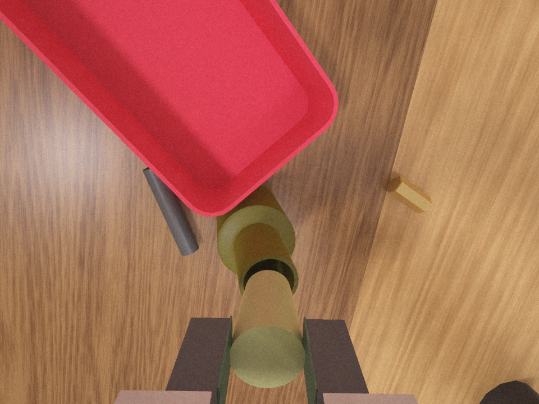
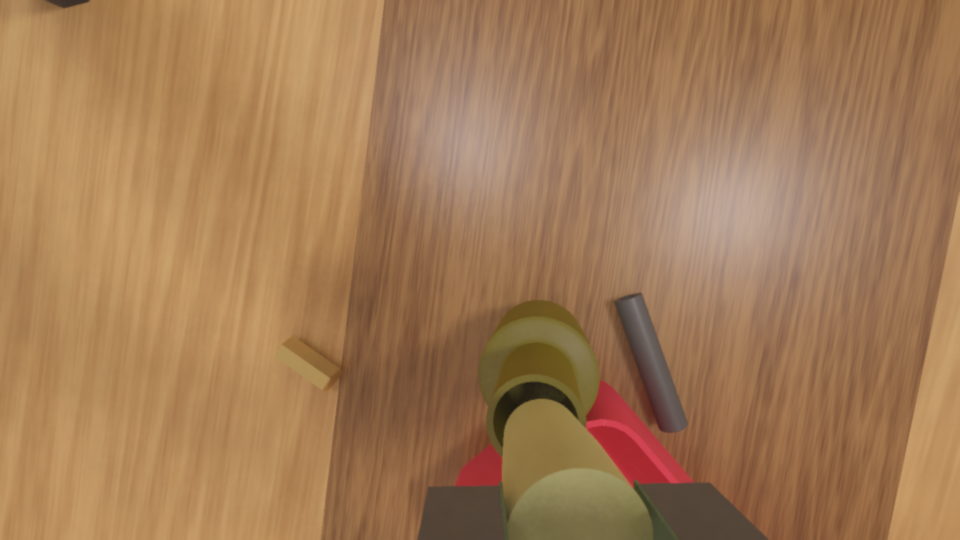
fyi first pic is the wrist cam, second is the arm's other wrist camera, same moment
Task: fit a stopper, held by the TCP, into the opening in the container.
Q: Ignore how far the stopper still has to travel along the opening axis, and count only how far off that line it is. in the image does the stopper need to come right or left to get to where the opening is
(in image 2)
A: left
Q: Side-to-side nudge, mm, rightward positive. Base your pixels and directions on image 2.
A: -1.7 mm
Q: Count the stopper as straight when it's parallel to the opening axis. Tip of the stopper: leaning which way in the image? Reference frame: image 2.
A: Left
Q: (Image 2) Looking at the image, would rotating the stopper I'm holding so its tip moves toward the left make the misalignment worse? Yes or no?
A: Yes
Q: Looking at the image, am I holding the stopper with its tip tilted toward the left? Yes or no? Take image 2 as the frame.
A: Yes
